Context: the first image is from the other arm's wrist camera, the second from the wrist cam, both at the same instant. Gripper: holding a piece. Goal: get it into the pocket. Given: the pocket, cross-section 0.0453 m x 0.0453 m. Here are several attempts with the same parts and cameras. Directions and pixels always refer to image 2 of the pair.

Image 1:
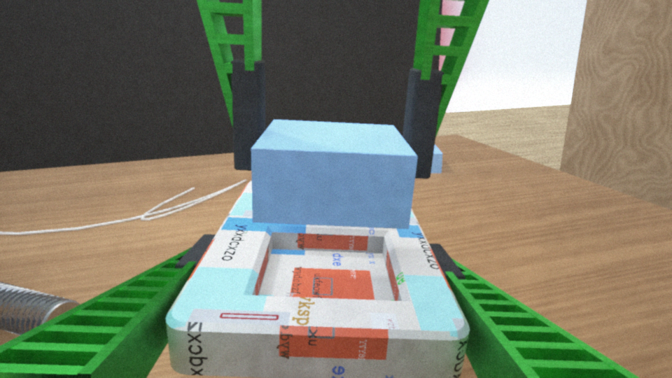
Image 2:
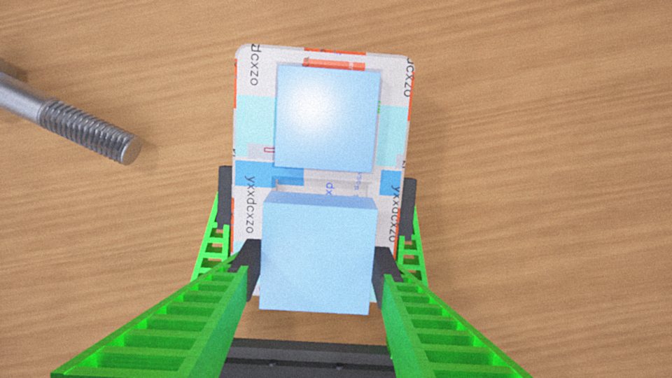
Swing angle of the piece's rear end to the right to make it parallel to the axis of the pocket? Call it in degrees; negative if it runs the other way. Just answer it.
0
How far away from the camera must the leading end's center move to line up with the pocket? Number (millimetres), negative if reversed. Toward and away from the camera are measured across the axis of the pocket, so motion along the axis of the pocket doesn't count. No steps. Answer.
0.0
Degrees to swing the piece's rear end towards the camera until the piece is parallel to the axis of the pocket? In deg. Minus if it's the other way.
0
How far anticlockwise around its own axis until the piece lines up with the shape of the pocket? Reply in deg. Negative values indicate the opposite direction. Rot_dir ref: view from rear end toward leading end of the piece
0

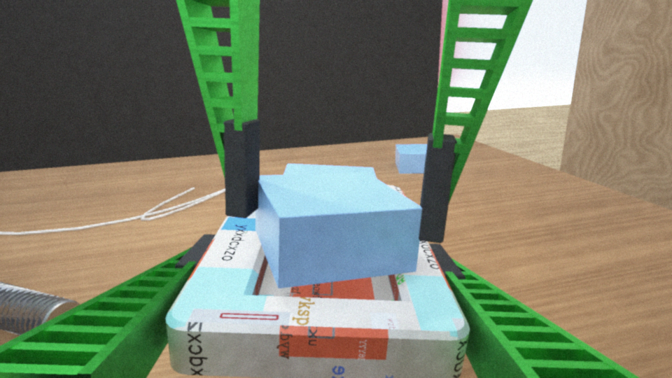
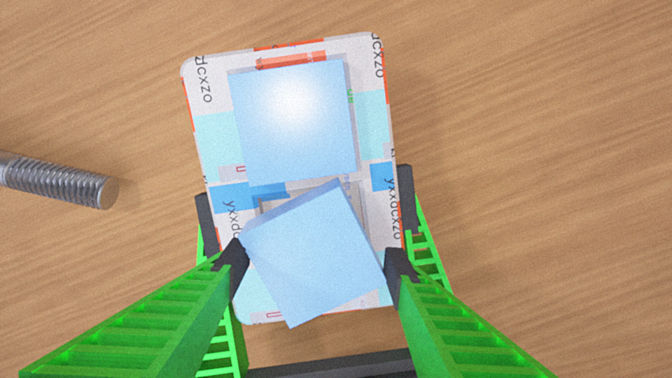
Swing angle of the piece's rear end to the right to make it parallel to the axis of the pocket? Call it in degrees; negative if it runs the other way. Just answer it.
0
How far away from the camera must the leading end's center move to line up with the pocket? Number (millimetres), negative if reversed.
0.1
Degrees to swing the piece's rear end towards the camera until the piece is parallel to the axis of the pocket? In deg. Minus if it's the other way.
-3
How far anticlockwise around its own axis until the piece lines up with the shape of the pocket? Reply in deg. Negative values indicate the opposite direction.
-18

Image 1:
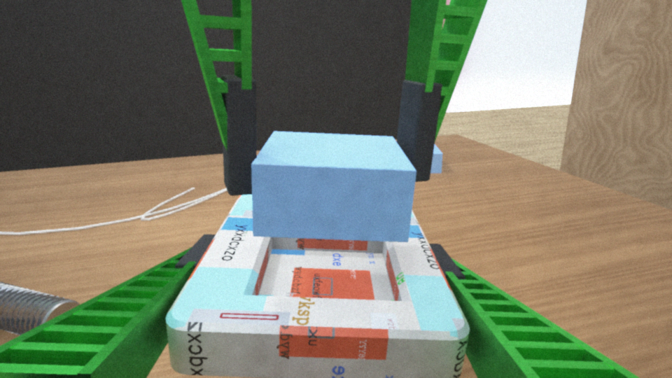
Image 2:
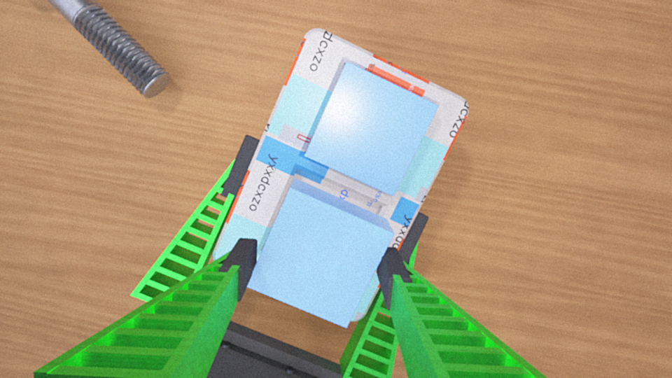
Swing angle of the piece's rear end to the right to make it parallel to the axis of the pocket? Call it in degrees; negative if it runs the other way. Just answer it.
0
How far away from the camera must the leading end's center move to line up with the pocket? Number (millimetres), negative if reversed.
-0.4
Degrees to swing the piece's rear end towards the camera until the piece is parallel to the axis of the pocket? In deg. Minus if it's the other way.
0
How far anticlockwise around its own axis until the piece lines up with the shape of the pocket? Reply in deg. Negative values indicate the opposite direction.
0
